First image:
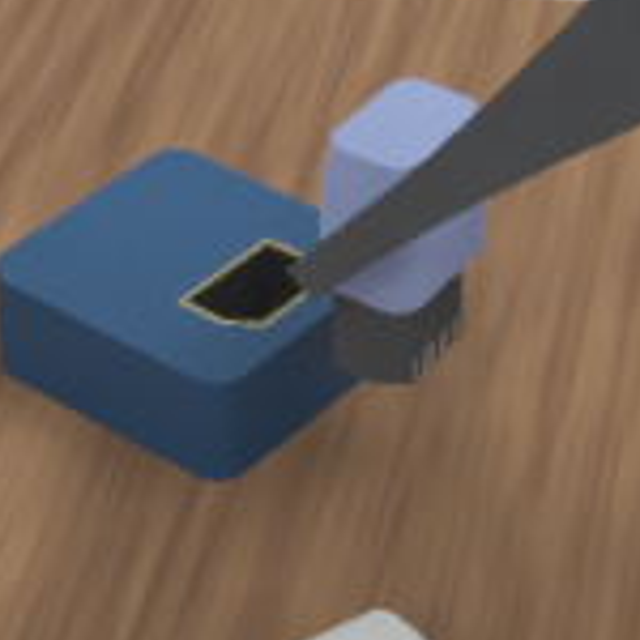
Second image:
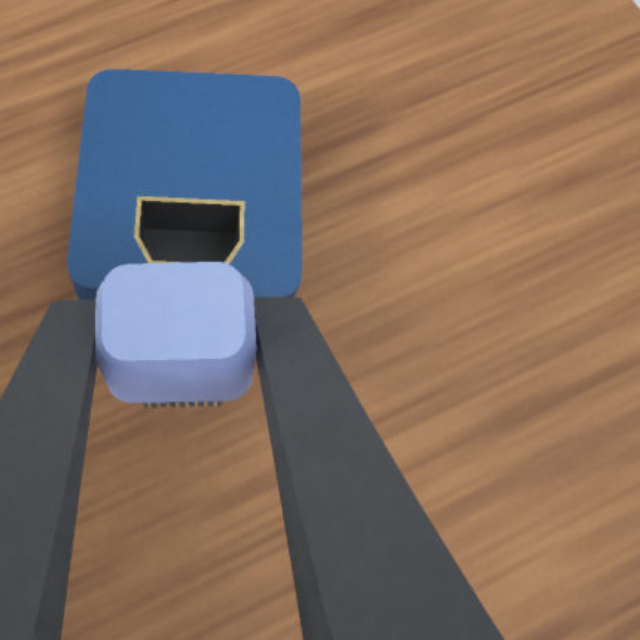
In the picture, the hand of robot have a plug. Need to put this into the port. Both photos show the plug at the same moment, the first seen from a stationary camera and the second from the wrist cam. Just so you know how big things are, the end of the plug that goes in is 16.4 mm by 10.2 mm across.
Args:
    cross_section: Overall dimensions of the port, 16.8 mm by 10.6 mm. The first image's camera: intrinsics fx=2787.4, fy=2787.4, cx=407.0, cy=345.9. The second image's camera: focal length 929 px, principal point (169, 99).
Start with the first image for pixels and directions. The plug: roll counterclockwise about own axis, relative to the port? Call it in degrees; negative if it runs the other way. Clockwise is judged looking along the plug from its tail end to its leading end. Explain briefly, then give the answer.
Across its leading end, its midline runs from (369, 333) to (437, 361)
Matched to the port, that would run from (370, 332) to (435, 363)
So it's rolled about 4° counterclockwise
Answer: 4
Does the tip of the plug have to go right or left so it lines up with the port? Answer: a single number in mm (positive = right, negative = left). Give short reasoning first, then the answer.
Leading end at (403, 347), port at (258, 286)
Gap along the axis ≈ 1.5 mm
Pushed straight in, it lands at (402, 356)
Its miss has a component of 145.3 px right
Scale that way ≈ 7.83 px/mm
Offset = 145.3 / 7.83 = 18.6 mm
Answer: -18.6
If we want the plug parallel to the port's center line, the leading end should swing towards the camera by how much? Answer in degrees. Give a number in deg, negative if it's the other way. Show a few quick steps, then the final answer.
If it were straight, the plug would be seen about 52° from end-on
It's seen about 51° from end-on
Its tail end leans 52 - 51 = 1° closer to the camera, so its leading end points farther from the camera
Answer: 1
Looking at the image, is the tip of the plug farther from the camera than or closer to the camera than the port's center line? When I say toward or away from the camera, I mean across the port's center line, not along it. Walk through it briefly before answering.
The first image: leading end at (403, 347), port at (258, 286)
The second image: leading end at (182, 372), port at (189, 232)
Let g be the gap along the axis, d the offset away from the first image's camera, and s the offset to the right in the first image
s ≈ 18.5 mm
In the first image it looks -7.6 mm out along the axis: 0.81 g + 0.59 d - 0.02 s = -7.6
In the second image it looks -0.6 mm across the axis (right is positive): 0.81 d + 0.59 s = -0.6
Solving: g = 1.4 mm, d = -14.2 mm
Answer: Closer
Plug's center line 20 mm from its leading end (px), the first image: (404, 219)
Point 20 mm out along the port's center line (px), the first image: (258, 158)
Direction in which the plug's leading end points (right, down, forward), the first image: [-0.01, 0.78, 0.63]
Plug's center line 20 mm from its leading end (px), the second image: (177, 339)
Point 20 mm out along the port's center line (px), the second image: (190, 184)
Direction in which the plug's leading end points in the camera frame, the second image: [0.05, 0.48, 0.87]
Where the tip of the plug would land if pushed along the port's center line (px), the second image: (182, 374)
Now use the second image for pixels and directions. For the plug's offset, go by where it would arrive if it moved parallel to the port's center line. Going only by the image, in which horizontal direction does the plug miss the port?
Leftward
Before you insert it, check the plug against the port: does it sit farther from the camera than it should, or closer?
Closer
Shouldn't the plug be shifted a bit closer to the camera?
No
